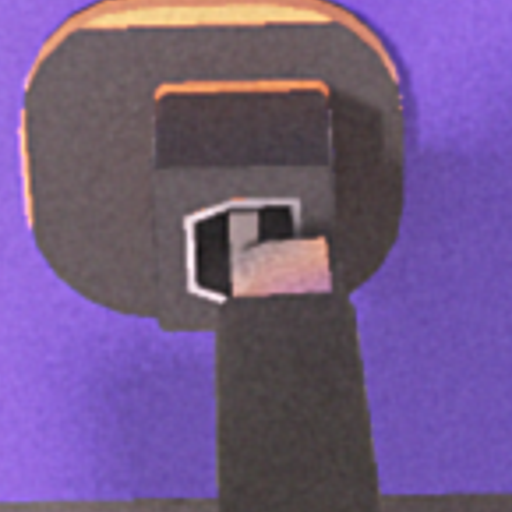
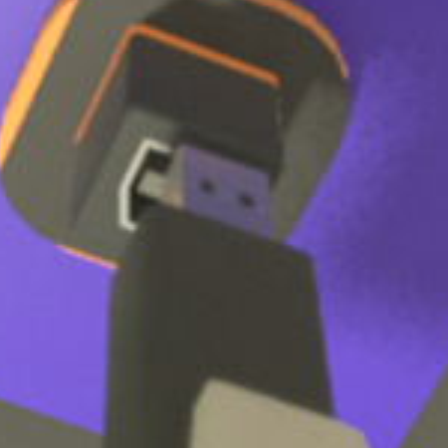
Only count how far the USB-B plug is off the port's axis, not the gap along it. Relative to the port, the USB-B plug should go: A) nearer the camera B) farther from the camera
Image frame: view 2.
B
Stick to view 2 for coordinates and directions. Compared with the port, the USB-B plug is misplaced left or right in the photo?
Right
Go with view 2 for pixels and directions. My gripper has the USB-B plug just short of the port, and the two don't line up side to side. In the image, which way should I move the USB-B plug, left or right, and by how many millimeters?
Left, 2.8 mm
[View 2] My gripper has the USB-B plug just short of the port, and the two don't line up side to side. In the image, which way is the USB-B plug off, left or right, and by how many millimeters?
Right, 2.8 mm
